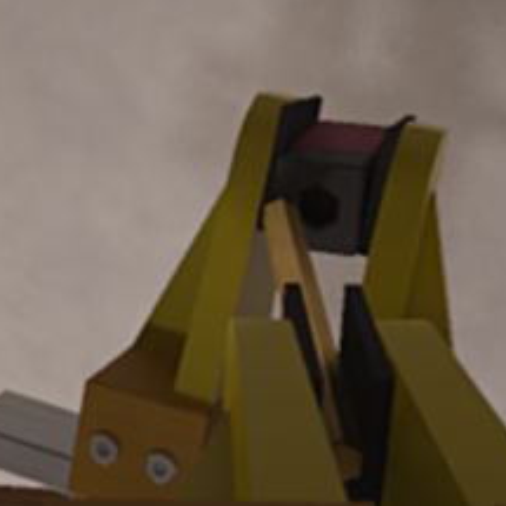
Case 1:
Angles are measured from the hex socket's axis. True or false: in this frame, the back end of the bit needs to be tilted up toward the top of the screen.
True

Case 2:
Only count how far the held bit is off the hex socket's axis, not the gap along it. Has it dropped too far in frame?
Yes

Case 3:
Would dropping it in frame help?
No

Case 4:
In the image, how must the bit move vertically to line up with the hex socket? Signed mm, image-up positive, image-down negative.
+0.8 mm

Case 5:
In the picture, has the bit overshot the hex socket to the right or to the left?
It has overshot to the left.

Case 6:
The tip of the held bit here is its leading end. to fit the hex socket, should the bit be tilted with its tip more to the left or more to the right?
right

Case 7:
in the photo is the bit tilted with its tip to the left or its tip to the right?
left

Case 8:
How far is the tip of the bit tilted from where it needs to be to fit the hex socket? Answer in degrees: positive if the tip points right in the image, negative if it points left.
-19°
